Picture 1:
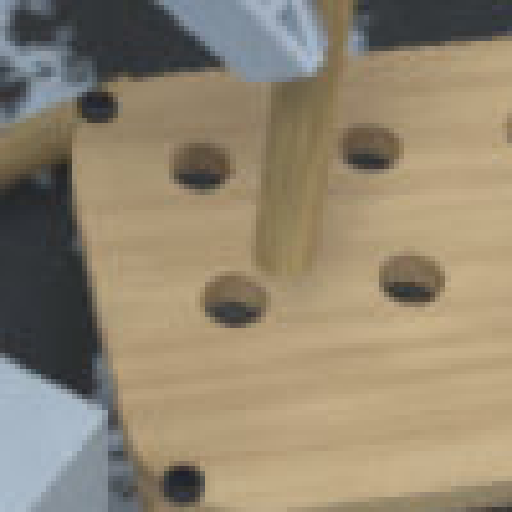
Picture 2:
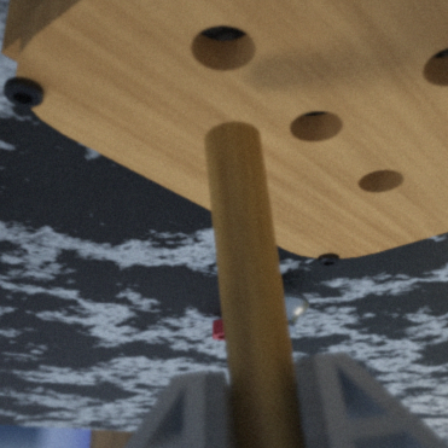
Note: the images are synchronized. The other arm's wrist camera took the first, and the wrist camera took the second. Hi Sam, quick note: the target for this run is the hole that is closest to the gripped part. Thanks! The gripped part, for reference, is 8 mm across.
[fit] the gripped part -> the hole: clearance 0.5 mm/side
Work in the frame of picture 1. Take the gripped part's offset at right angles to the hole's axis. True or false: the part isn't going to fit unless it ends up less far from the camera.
False

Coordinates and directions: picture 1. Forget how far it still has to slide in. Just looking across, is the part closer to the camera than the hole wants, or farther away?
closer

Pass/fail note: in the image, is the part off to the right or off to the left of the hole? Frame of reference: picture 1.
Off to the right

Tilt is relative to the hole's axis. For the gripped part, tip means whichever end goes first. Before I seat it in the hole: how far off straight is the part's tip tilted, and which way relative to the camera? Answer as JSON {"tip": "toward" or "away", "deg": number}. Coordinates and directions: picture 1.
{"tip": "toward", "deg": 5.3}

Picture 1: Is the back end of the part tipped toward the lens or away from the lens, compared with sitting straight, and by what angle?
Away from the lens, 5.3°
